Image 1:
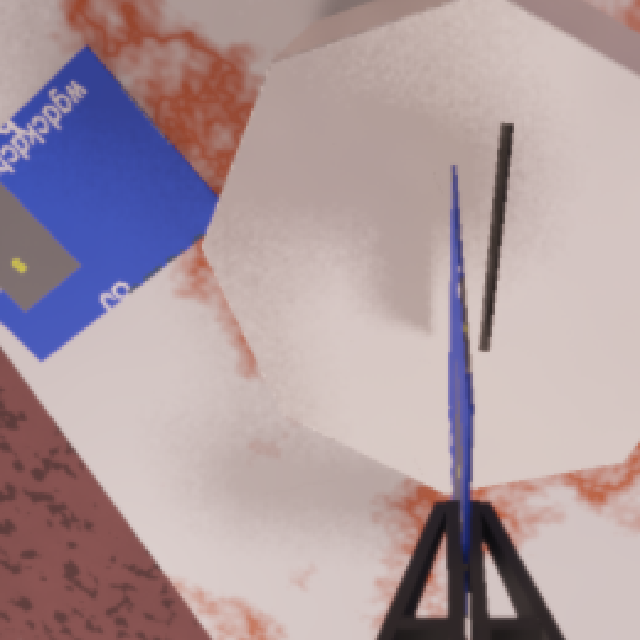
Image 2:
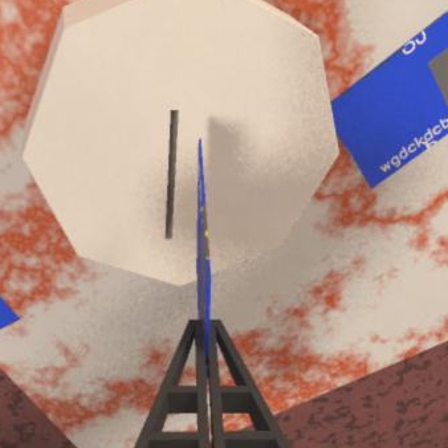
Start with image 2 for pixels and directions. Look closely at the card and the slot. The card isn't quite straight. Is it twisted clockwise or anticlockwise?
anticlockwise

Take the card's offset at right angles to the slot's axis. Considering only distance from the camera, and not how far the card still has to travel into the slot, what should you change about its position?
Move it closer to the camera

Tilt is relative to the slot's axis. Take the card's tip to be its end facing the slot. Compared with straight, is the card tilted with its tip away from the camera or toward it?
It's tilted with its tip away from the camera.

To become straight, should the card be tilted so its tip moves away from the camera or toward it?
It should be tilted so its tip moves toward the camera.

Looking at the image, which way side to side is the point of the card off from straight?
Right

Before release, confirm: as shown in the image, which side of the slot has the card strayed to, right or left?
Right

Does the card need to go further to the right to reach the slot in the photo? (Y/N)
N
